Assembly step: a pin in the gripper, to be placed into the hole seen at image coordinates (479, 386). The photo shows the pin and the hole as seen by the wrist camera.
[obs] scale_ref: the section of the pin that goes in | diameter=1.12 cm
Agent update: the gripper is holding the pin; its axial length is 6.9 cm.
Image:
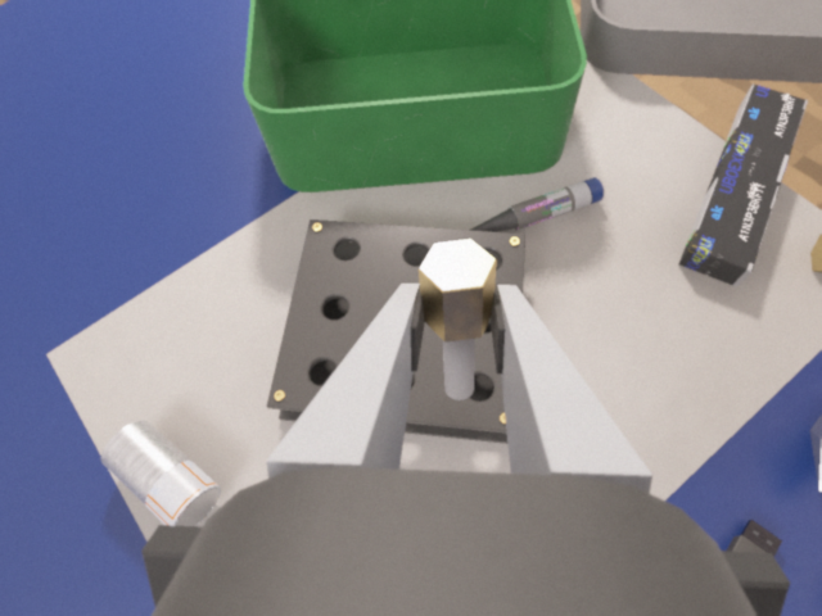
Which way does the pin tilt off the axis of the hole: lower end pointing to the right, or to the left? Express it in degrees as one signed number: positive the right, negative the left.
3

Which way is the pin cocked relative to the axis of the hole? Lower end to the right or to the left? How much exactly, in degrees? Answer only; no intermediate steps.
Right, 3 degrees

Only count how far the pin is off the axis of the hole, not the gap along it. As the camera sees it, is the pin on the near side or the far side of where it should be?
the near side

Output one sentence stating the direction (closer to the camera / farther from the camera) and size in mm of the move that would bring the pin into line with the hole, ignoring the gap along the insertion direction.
Move it 14 mm farther from the camera.

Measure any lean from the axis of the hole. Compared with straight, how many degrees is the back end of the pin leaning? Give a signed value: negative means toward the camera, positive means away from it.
+15°

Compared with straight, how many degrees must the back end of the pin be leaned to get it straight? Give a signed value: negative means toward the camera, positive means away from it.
-15°
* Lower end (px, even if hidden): (459, 389)
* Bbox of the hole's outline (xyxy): [464, 372, 494, 400]
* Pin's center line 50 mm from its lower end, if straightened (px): (461, 340)
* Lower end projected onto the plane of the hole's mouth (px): (457, 414)
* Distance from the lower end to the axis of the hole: 16 mm
